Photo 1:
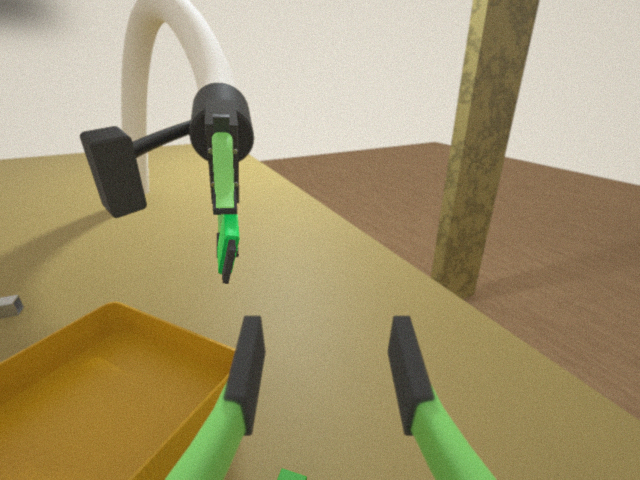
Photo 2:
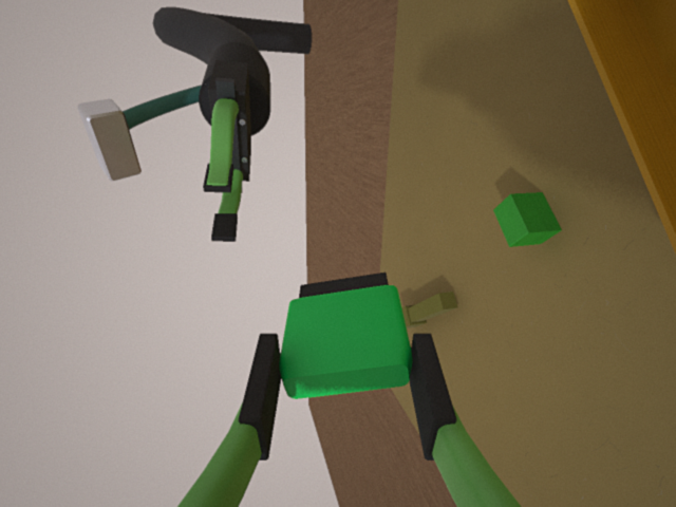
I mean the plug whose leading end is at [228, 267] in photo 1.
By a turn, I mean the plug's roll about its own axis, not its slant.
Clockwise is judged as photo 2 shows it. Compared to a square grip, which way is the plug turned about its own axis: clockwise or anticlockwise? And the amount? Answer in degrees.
anticlockwise, 10.7°
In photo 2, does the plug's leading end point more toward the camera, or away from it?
away
